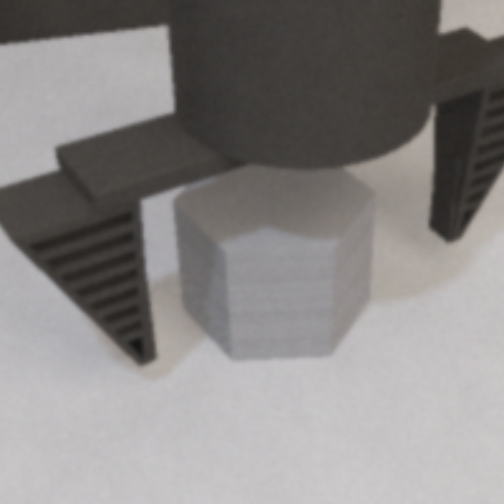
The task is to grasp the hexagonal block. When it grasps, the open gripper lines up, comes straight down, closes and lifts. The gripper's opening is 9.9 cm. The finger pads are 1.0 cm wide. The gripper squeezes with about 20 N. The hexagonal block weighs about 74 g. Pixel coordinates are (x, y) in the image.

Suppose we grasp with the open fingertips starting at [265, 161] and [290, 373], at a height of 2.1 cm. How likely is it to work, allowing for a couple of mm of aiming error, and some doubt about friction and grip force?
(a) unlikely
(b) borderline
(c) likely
c
